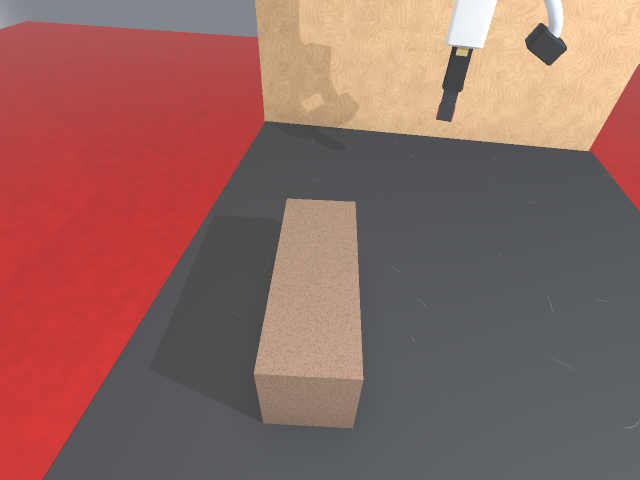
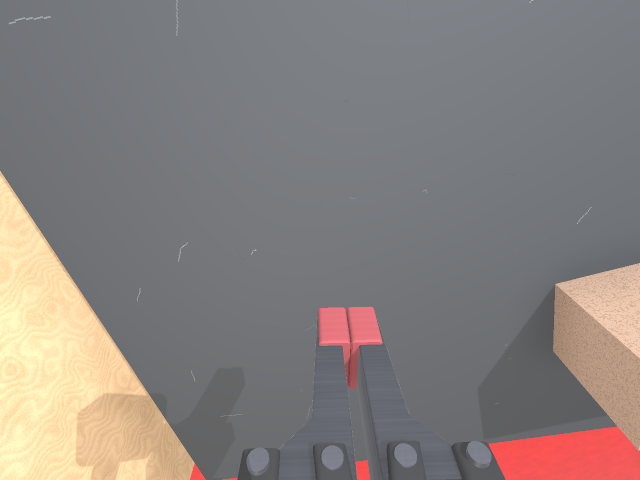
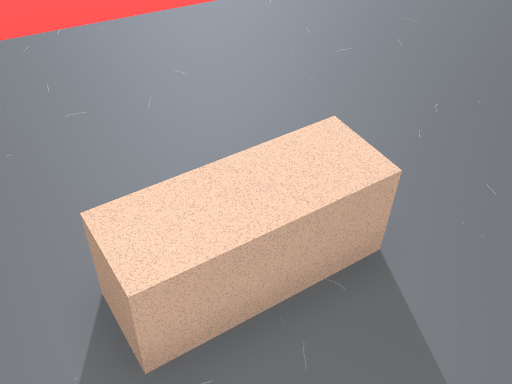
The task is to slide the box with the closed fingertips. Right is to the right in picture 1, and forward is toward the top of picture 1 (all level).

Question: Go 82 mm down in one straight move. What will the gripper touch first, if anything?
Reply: Nothing
